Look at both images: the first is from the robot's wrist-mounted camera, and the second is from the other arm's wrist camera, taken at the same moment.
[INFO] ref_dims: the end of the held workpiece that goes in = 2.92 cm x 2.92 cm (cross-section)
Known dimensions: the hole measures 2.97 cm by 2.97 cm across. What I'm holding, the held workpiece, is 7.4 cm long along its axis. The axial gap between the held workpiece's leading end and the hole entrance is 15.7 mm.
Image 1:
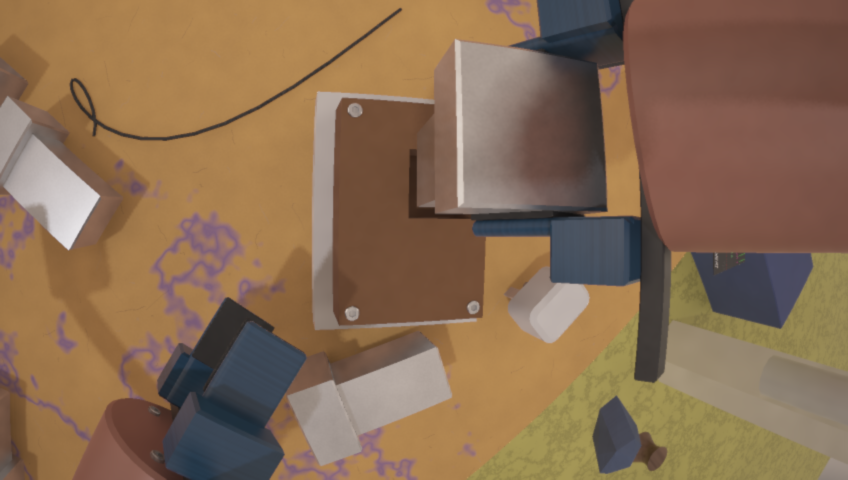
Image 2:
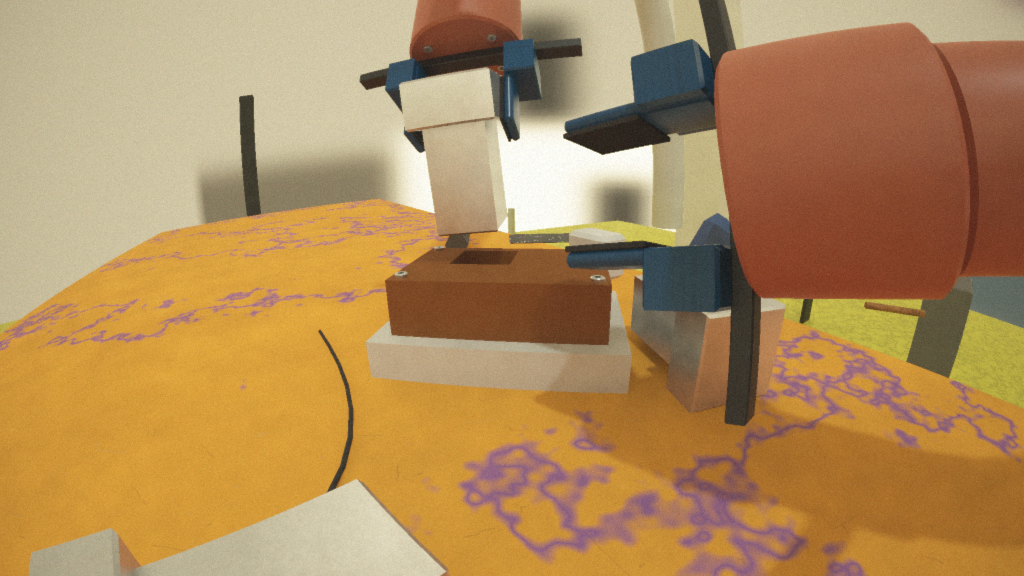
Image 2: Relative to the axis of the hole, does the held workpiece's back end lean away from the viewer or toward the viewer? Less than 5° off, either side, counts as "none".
none
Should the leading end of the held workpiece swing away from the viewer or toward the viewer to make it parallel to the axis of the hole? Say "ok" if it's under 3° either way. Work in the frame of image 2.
Toward
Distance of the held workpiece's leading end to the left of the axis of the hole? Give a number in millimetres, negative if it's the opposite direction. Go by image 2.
5
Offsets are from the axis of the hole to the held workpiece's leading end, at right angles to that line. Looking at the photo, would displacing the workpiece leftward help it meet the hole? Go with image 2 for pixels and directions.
No
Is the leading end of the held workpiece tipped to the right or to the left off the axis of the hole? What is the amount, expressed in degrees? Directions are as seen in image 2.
5.5° right
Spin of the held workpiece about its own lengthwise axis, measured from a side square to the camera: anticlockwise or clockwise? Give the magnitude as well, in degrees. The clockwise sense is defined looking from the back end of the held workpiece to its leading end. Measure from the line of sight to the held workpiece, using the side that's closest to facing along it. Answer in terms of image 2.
14.9° clockwise
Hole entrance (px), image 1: (441, 184)
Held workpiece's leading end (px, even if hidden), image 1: (452, 171)
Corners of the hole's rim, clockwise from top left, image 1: (409, 148), (473, 153), (472, 219), (408, 218)
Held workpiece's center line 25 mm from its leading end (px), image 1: (472, 160)
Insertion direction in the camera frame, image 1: [-0.28, -0.08, 0.96]
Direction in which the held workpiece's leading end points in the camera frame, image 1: [-0.20, 0.00, 0.98]
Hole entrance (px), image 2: (485, 257)
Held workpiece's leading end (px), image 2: (474, 227)
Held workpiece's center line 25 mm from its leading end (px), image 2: (467, 177)
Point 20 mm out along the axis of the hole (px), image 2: (484, 218)
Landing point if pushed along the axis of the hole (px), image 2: (475, 257)
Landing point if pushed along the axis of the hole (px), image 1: (439, 173)
